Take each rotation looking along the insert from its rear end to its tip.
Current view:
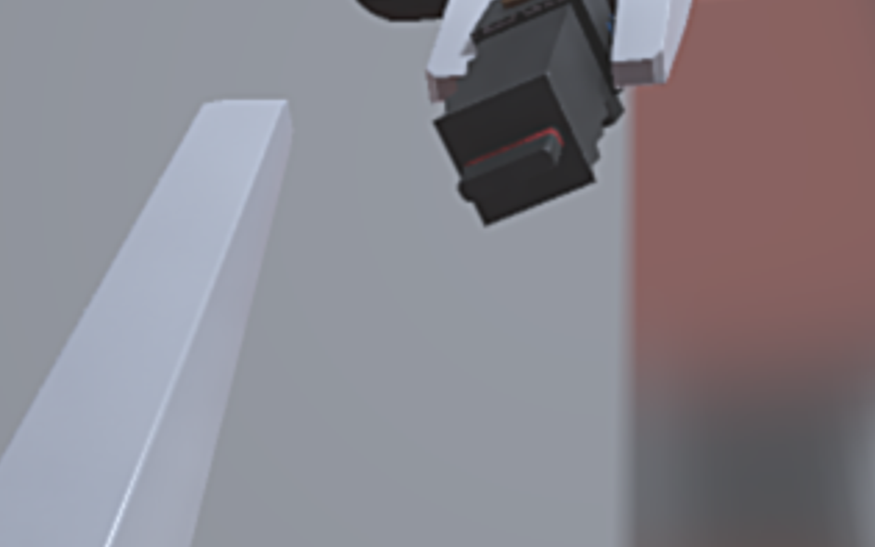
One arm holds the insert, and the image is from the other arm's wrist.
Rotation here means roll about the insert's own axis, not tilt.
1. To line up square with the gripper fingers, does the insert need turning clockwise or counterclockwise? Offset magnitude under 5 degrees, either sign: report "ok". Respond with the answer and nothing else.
Counterclockwise
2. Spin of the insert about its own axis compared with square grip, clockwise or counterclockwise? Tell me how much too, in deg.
Clockwise, 18.2 degrees
